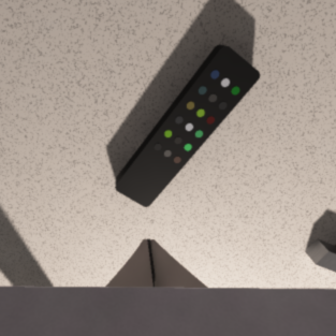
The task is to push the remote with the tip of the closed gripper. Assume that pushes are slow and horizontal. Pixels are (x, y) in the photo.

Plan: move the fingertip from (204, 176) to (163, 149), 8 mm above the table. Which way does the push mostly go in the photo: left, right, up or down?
left

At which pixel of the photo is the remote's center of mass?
(179, 134)

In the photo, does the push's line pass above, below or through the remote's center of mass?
Below it

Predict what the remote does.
It slides, and turns clockwise by about 20° (seen from above).
